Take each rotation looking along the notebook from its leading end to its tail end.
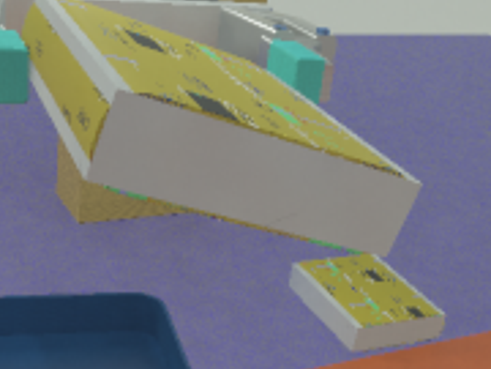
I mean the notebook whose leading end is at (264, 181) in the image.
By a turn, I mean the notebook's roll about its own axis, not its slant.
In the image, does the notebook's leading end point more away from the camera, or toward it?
Toward
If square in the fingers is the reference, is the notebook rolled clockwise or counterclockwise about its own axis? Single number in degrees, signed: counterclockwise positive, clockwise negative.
-16
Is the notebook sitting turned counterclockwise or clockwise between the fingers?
Clockwise
